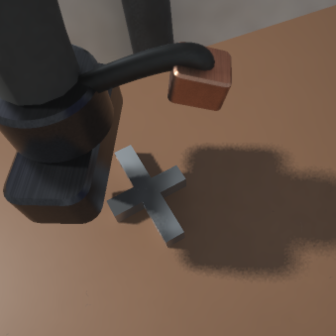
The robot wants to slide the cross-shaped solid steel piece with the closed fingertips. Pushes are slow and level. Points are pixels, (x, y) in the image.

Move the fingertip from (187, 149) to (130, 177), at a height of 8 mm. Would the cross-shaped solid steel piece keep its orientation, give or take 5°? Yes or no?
No
